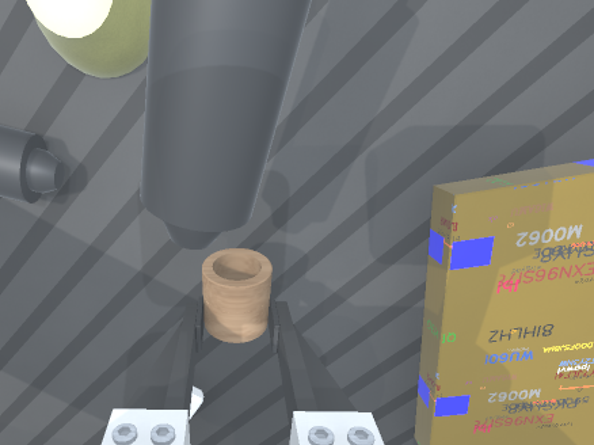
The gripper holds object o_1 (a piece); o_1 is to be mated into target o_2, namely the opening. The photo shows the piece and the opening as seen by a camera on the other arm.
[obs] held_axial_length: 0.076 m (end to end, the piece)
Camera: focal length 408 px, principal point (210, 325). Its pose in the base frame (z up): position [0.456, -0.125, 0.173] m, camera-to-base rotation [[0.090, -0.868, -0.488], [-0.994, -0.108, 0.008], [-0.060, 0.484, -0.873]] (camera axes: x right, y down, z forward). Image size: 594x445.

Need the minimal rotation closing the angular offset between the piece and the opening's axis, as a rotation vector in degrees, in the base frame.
[-3, 0, 11]

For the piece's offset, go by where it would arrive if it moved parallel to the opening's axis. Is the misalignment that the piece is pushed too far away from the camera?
No

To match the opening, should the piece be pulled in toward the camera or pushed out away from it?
Pushed out

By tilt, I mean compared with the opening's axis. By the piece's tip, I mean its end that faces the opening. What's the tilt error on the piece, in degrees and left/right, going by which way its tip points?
11.7° left

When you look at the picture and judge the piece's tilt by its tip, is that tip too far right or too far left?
The tip is too far left.

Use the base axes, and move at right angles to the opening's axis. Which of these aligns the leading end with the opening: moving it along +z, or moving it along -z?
-z

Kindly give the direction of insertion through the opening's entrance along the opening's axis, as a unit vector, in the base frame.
[-0.97, -0.10, -0.23]

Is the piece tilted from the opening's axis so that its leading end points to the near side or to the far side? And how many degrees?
Far side, 0.5°

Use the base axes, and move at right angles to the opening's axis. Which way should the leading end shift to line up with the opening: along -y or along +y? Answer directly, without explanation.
-y

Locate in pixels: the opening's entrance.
(236, 266)

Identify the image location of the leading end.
(190, 238)

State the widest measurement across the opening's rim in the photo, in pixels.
49 px

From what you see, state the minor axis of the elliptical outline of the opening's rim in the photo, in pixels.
28 px

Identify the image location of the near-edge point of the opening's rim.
(238, 280)

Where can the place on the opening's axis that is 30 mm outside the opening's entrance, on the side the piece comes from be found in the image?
(238, 175)

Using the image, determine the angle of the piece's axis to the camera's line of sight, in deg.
59.4°

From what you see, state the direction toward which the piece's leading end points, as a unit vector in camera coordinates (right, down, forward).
[-0.18, 0.72, 0.67]

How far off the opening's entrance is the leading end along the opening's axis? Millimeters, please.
25.8 mm

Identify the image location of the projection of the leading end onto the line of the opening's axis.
(238, 190)

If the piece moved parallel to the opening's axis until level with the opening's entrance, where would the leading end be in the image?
(196, 319)

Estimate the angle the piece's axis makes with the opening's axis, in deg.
11.7°
